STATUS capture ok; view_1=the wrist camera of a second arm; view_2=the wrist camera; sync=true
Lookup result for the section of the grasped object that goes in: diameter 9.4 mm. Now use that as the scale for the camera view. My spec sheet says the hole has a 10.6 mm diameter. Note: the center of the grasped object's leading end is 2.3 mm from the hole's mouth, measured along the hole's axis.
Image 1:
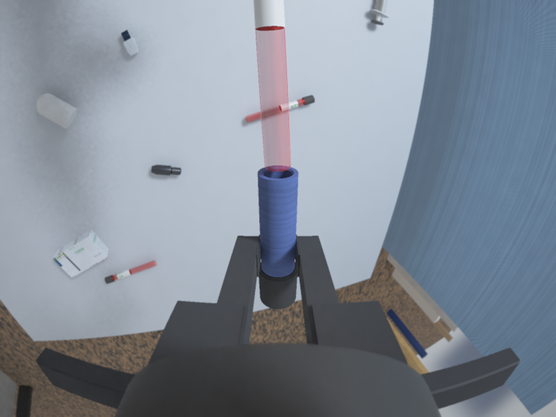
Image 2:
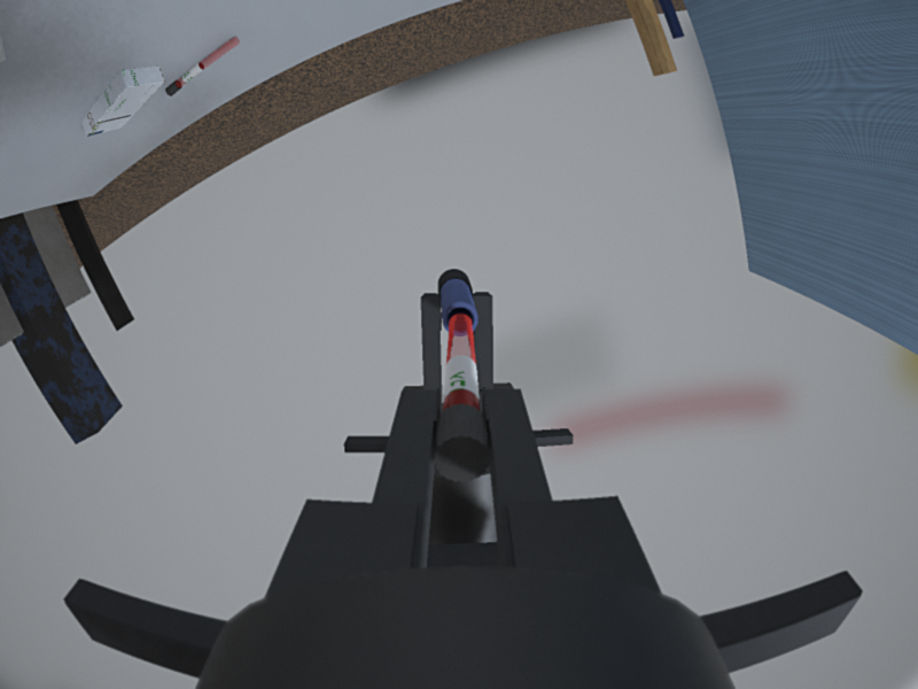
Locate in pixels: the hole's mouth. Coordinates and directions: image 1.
(278, 172)
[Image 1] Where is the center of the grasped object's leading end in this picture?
(277, 167)
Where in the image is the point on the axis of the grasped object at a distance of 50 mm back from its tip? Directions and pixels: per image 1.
(269, 23)
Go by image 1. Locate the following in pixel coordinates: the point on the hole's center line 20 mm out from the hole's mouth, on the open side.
(278, 118)
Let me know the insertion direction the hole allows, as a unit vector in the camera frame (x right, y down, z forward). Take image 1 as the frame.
[0.00, 0.87, 0.49]
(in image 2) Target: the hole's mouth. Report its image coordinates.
(460, 319)
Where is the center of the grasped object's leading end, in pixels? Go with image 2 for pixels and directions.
(460, 324)
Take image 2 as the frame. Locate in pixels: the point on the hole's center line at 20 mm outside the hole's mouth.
(463, 335)
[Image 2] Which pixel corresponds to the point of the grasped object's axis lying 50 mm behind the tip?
(461, 371)
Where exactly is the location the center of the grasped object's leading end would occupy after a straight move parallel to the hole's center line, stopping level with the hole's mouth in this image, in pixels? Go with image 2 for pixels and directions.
(460, 322)
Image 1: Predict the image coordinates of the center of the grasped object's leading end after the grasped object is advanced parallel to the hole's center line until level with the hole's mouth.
(277, 173)
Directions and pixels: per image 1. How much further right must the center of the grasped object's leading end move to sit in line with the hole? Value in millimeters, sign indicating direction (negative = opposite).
0.0
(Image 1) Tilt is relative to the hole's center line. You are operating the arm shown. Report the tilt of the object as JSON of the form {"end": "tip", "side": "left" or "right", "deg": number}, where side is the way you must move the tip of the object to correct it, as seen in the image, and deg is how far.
{"end": "tip", "side": "left", "deg": 3}
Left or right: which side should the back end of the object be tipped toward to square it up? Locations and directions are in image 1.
Right
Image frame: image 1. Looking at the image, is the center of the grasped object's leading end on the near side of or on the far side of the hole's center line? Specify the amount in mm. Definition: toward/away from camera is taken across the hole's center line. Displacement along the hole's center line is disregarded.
Near side, 1.3 mm
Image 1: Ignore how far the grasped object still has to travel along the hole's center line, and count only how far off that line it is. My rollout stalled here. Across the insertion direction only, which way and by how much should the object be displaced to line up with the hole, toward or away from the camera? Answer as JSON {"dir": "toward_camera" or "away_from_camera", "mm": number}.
{"dir": "away_from_camera", "mm": 1.3}
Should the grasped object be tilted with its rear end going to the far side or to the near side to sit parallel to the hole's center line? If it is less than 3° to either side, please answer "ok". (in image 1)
ok
